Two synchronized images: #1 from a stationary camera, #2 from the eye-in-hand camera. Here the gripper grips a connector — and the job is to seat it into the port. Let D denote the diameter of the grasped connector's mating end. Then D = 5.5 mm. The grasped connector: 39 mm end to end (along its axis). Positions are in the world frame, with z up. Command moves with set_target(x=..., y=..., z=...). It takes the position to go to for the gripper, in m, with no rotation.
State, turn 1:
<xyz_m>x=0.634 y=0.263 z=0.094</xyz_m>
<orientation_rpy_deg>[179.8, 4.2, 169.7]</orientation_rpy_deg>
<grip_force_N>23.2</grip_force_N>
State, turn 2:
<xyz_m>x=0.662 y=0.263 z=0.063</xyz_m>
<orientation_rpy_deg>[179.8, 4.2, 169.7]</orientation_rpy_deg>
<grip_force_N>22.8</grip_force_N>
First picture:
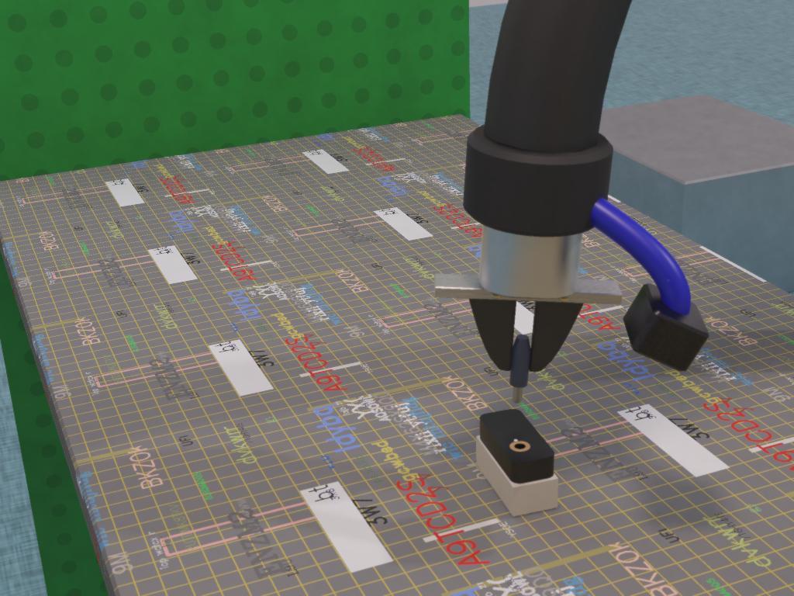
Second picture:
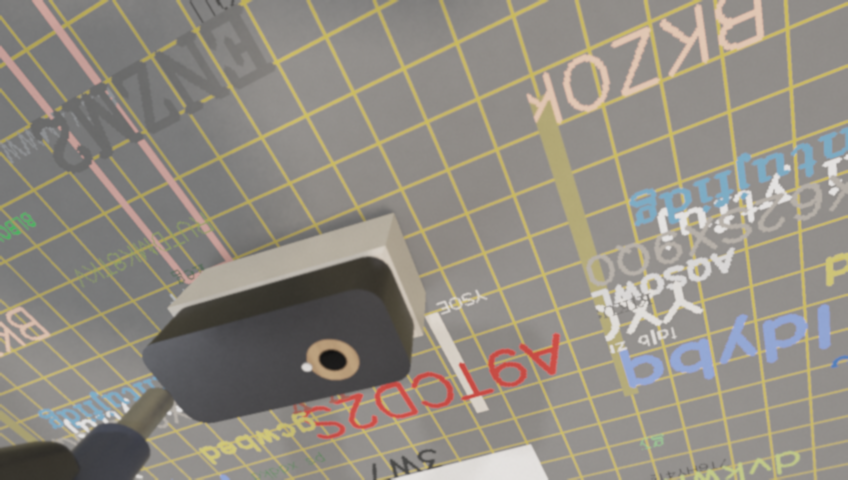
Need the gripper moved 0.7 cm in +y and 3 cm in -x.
set_target(x=0.632, y=0.270, z=0.063)

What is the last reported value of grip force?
22.8 N

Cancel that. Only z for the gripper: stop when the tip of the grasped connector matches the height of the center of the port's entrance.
set_target(x=0.662, y=0.263, z=0.052)
